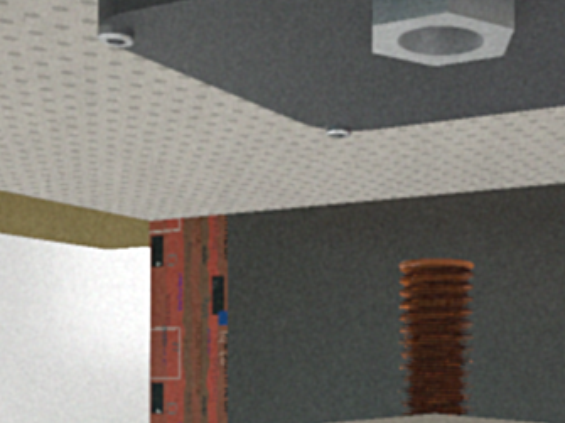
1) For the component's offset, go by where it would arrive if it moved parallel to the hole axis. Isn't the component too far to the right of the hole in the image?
No
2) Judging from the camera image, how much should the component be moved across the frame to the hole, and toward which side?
0.6 mm toward the right
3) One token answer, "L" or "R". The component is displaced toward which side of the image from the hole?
L
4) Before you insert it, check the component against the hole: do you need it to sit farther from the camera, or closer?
Closer
